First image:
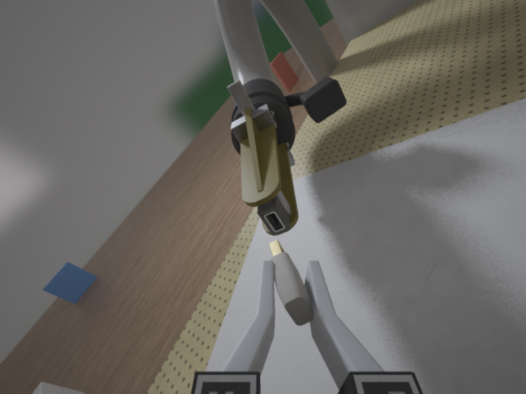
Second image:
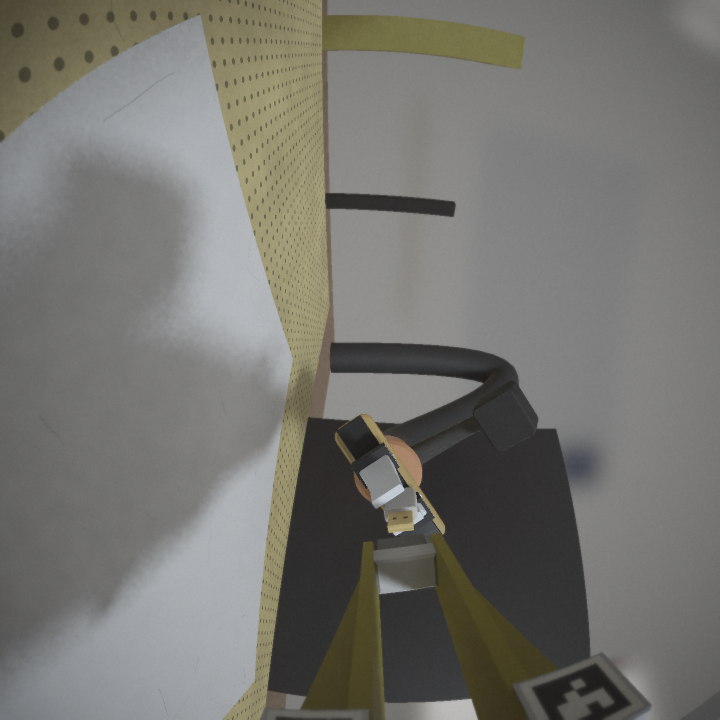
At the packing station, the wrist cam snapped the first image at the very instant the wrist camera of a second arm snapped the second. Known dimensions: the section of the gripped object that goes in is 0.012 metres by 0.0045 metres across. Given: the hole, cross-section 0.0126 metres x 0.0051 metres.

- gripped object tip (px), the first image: [278, 249]
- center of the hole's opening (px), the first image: [274, 222]
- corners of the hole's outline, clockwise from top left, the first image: [265, 216], [273, 212], [283, 227], [275, 231]
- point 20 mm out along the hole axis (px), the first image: [278, 249]
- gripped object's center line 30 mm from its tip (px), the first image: [295, 300]
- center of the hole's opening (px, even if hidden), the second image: [401, 548]
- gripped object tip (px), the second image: [400, 528]
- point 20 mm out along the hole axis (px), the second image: [397, 531]
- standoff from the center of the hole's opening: 21.7 mm
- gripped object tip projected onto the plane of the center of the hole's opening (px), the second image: [404, 546]
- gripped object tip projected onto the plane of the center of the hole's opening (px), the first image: [274, 219]
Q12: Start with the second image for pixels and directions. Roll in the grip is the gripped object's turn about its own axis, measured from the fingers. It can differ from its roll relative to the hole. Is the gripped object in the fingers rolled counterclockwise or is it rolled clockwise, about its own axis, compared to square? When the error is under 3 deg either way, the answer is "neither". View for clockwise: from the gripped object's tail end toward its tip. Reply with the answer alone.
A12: counterclockwise
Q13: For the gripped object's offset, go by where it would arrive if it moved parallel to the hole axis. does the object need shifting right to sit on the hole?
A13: no
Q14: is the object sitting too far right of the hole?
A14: yes
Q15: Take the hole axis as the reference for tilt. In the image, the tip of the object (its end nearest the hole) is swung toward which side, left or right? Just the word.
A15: left
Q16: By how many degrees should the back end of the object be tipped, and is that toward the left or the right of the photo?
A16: 8°, toward the left.
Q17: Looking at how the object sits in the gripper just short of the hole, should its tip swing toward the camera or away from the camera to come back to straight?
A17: Its tip should swing 10° toward the camera.
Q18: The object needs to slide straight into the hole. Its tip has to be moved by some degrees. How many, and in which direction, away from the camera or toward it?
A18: 10 degrees, toward the camera.
